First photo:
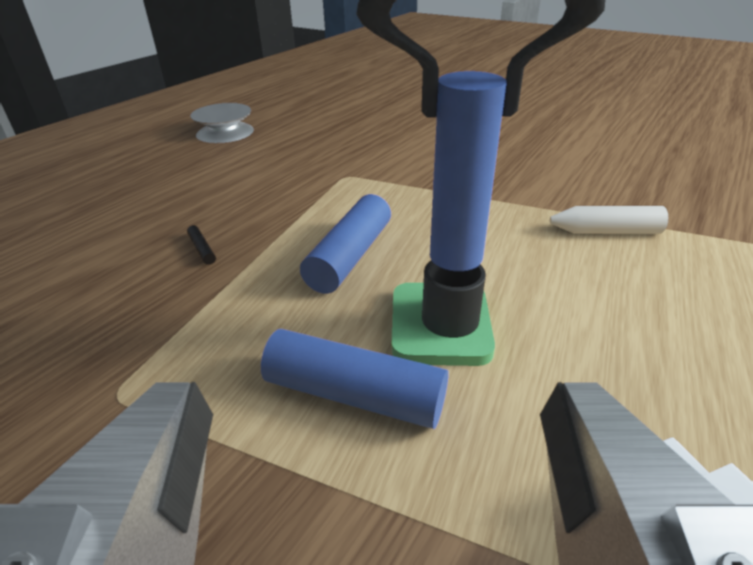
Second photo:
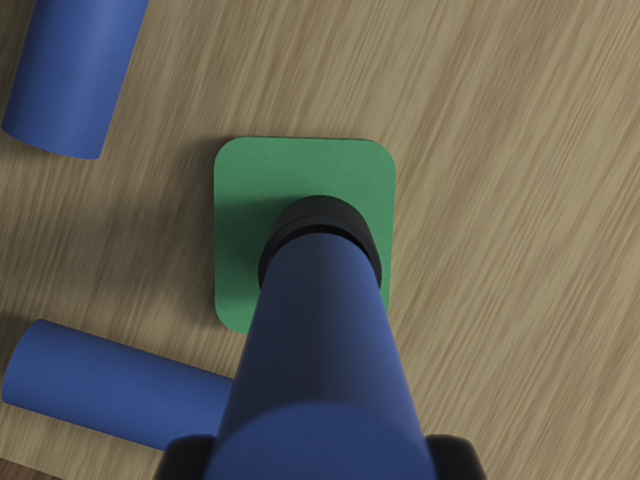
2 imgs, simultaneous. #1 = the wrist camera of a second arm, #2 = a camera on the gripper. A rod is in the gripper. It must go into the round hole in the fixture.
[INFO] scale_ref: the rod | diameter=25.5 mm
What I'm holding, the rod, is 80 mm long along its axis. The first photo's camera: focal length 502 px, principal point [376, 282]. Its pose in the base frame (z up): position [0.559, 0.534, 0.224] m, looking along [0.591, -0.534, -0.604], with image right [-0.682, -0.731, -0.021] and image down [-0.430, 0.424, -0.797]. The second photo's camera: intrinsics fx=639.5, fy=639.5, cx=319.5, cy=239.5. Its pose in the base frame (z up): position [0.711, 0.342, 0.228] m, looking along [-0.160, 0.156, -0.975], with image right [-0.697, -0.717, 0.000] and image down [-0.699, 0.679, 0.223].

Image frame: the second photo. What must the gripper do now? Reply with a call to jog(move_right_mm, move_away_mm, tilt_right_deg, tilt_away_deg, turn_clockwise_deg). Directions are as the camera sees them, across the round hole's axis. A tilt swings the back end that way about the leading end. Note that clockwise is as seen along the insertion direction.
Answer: jog(0.0, 0.0, 0, 0, 0)

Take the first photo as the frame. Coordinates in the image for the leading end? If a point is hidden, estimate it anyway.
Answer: [456, 255]

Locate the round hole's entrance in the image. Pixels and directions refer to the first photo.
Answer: [454, 271]

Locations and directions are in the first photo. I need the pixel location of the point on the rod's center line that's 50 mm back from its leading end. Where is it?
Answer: [465, 155]

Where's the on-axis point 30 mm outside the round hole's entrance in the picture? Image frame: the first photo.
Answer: [459, 217]

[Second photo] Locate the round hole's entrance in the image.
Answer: [319, 276]

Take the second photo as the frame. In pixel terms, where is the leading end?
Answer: [319, 287]

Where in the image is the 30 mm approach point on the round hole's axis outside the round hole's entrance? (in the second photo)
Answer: [319, 318]

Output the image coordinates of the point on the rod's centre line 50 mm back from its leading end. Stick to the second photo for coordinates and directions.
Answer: [319, 385]

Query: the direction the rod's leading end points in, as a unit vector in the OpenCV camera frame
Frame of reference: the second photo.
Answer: [0.00, -0.22, 0.97]

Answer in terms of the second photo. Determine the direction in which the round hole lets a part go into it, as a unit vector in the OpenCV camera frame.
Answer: [0.00, -0.22, 0.97]

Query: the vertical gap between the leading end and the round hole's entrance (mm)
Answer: 9 mm

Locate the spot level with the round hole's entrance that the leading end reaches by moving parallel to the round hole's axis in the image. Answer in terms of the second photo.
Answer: [319, 276]

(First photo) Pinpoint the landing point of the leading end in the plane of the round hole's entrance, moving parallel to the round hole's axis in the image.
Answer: [454, 271]
